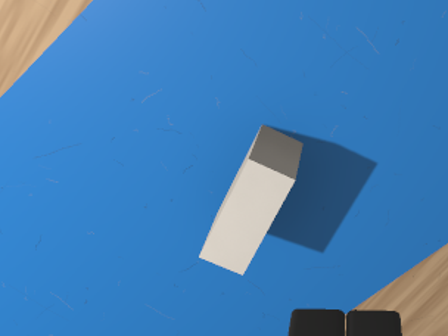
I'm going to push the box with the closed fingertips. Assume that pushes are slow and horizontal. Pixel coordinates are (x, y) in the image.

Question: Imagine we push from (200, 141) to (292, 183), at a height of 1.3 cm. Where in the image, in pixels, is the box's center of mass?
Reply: (252, 198)

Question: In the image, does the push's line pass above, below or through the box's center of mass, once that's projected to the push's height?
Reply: Above it

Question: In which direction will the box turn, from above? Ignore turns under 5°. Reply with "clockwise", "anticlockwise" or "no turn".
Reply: clockwise
